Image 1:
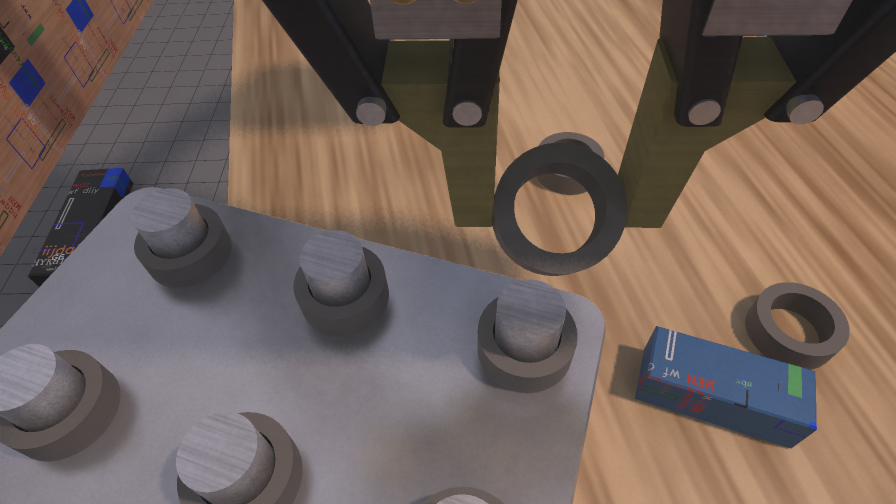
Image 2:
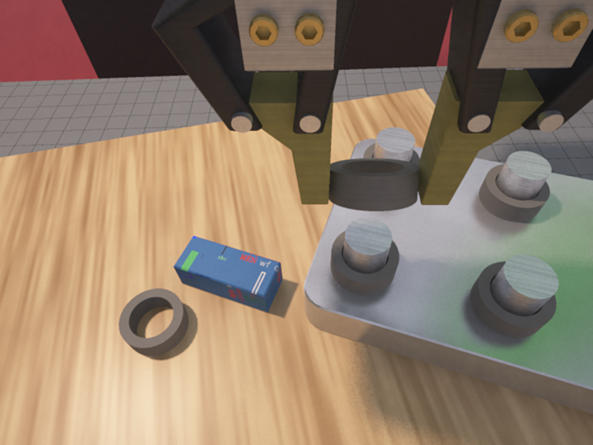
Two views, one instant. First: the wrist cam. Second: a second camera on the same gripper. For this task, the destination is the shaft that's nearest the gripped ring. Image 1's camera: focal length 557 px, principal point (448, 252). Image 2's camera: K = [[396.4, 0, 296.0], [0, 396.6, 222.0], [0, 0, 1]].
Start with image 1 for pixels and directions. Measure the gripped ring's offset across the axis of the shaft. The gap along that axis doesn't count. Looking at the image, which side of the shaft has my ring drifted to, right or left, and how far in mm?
Right, 1.3 mm
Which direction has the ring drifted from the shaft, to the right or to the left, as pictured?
It has drifted to the right.
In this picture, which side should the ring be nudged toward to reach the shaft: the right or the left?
It should be nudged toward the left.
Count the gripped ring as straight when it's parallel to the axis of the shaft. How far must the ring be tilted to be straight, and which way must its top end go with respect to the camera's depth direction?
32 degrees, top end away from the camera
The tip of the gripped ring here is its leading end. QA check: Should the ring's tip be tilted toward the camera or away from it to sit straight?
The tip should be tilted 32° toward the camera.
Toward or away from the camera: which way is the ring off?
Away from the camera
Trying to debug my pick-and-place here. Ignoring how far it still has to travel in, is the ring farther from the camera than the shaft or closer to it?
Farther
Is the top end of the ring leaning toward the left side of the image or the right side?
Right side
